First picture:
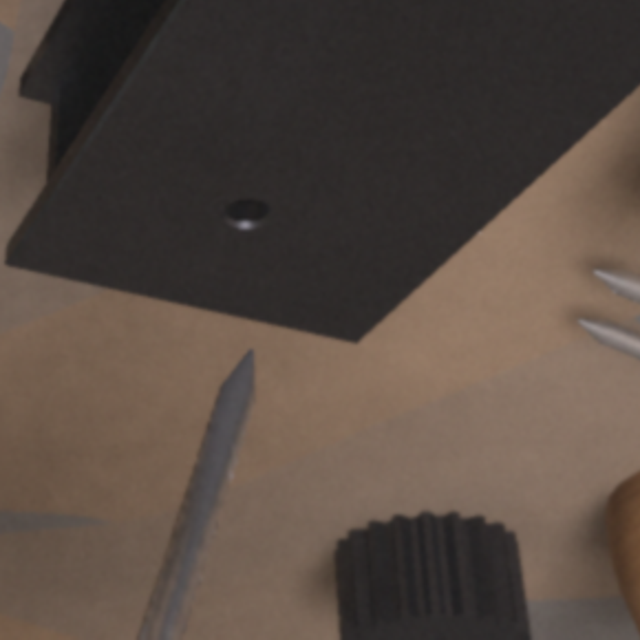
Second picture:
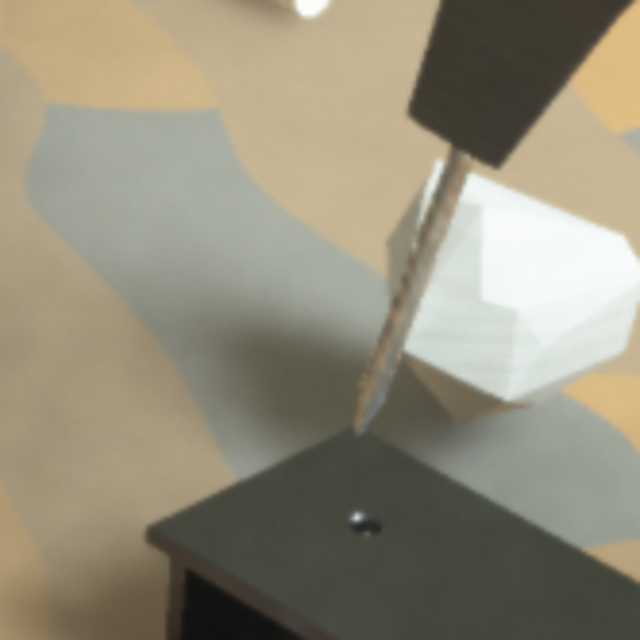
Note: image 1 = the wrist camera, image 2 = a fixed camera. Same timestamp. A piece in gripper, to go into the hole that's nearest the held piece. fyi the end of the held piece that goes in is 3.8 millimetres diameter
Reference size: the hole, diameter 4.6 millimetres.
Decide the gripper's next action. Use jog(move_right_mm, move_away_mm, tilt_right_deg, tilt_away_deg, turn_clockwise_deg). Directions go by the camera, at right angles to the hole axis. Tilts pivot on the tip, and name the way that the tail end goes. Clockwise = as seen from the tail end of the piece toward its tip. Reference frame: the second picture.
jog(2.5, -0.6, -14, -13, 0)
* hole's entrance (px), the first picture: (247, 214)
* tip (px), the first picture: (251, 350)
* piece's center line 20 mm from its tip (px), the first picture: (198, 517)
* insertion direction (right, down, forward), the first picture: [0.00, -0.79, 0.61]
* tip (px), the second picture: (356, 434)
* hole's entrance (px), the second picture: (365, 524)
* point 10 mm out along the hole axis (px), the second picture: (371, 466)
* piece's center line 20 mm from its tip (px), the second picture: (404, 307)
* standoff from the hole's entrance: 14.6 mm
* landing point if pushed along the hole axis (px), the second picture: (348, 520)
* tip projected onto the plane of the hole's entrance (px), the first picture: (247, 227)
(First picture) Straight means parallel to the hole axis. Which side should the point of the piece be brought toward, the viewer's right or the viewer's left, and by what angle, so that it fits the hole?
The viewer's left, 15°
